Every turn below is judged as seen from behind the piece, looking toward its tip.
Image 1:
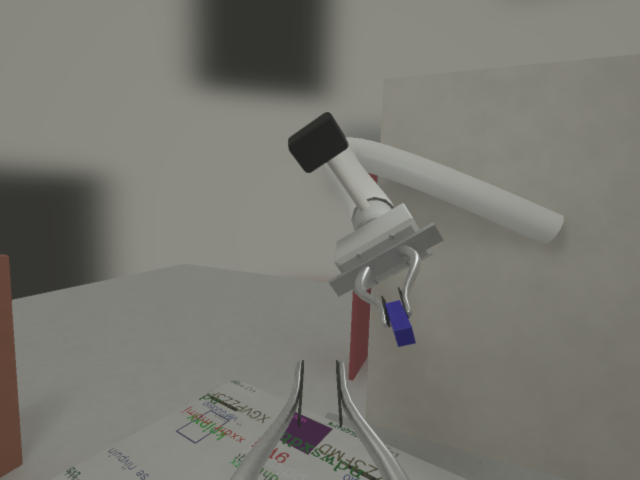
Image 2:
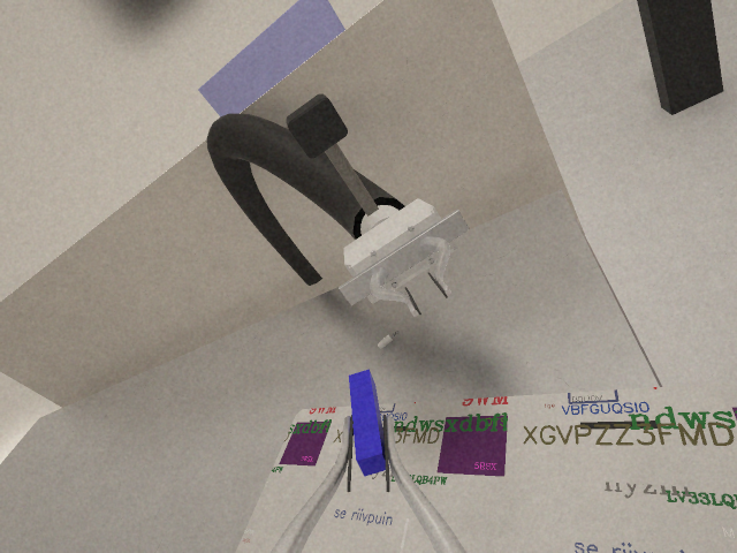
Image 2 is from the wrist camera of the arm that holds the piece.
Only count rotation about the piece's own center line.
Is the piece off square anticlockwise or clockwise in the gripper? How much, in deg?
17 deg anticlockwise
